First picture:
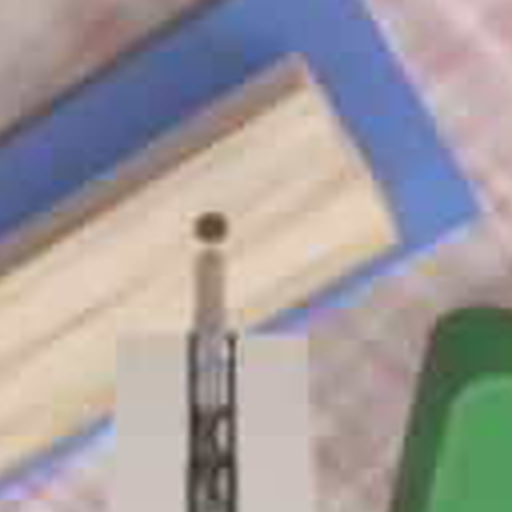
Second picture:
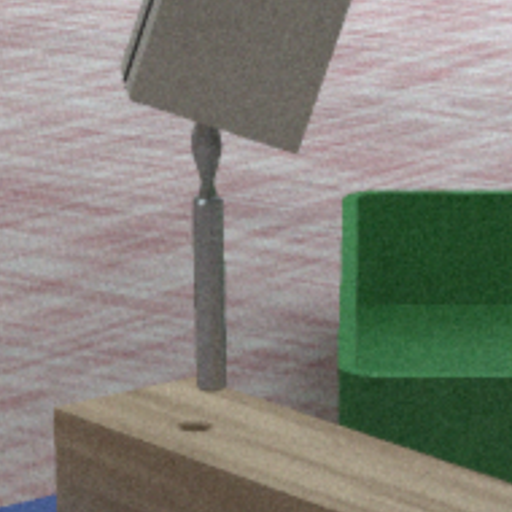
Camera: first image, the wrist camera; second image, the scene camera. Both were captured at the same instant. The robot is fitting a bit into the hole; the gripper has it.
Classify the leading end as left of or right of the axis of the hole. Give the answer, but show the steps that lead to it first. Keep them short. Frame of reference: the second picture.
Leading end at [211, 388], hole at [195, 426]
Gap along the axis ≈ 5.1 mm
Pushed straight in, it lands at [212, 426]
Its miss has a component of 17.1 px right
Scale that way ≈ 7.74 px/mm
Offset = 17.1 / 7.74 = 2.2 mm
=> right

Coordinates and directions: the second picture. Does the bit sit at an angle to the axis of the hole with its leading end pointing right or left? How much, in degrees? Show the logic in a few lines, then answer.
Leading end at [211, 388]
30 mm back along its center line: [206, 160]
If it were straight, that would be at [207, 159]
The difference has a component of 1.1 px left
At about 7.95 px/mm, that's 1.1 / 7.95 = 0.1 mm
Its tail end leans asin(0.1 / 30) = 0° that way
=> 0 deg

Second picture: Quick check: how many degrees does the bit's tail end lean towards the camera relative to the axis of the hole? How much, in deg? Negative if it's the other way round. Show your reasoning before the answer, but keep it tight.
If it were straight, the bit would be seen about 74° from end-on
It's seen about 73° from end-on
Its tail end leans 74 - 73 = 1° closer to the camera, so its leading end points farther from the camera
=> 1
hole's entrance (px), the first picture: [210, 228]
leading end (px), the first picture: [210, 261]
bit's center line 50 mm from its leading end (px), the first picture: [209, 475]
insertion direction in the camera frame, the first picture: [-0.02, -0.53, 0.85]
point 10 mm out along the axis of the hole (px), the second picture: [193, 351]
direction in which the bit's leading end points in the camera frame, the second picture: [-0.01, 0.94, 0.35]
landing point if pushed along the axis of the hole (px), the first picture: [209, 245]
